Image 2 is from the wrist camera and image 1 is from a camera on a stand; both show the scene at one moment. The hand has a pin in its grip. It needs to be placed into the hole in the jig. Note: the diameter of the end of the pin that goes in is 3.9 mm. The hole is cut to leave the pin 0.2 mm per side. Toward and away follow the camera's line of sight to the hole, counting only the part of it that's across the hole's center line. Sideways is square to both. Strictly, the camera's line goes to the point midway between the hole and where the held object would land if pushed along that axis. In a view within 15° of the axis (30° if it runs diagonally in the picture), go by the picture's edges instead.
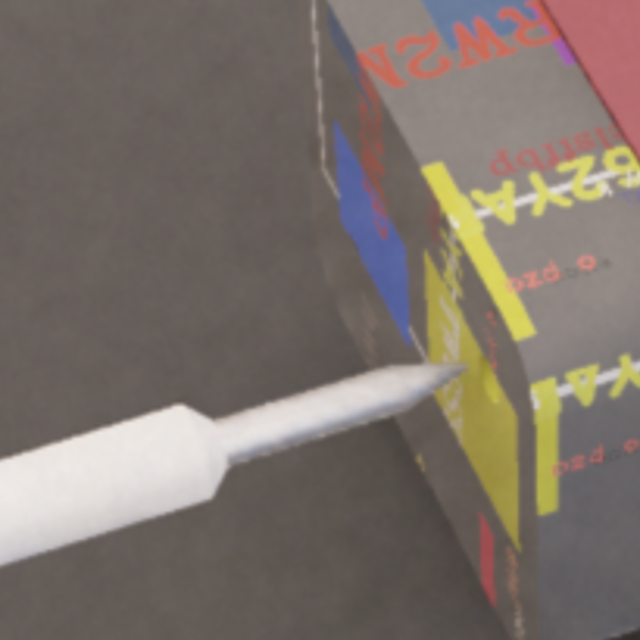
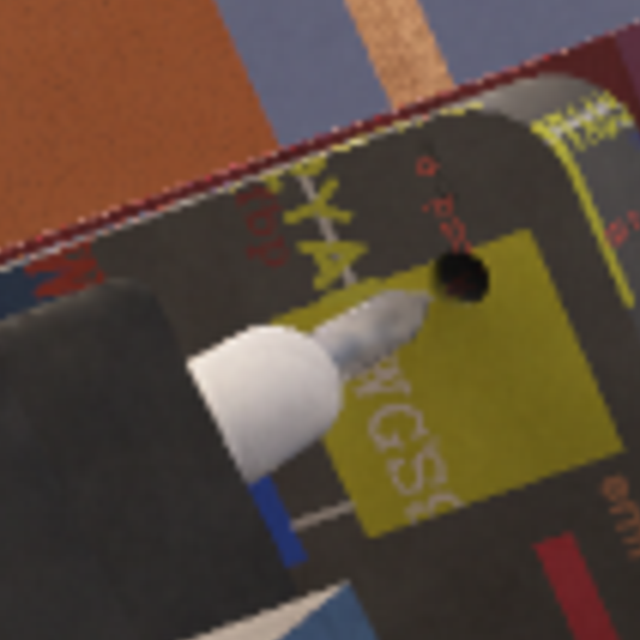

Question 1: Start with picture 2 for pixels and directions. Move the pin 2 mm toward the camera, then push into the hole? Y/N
Yes. It's already straight, so go ahead.
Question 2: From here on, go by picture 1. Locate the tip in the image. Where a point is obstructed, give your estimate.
[466, 366]
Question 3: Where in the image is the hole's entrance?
[488, 378]
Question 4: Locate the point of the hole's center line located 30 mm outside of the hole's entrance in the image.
[150, 485]
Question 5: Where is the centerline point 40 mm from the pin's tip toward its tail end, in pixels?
[13, 509]
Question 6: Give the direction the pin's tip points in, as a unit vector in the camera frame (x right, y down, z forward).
[0.93, -0.30, 0.21]
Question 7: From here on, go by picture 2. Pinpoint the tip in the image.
[427, 297]
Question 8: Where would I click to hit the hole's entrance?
[460, 279]
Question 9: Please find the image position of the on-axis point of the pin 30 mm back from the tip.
[232, 415]
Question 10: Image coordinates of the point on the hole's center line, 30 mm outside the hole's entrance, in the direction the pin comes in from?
[273, 392]
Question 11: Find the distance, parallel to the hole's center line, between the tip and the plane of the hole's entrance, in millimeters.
1 mm
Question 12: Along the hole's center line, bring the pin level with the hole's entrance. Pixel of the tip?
[433, 293]
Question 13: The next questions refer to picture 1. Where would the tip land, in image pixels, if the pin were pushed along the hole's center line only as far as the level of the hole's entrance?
[478, 363]
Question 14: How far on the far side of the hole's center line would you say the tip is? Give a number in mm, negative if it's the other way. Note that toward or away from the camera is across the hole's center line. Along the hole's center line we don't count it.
2
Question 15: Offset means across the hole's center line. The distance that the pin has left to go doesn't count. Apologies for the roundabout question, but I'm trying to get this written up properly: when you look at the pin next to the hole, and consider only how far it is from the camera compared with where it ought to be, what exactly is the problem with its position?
It's too far from the camera
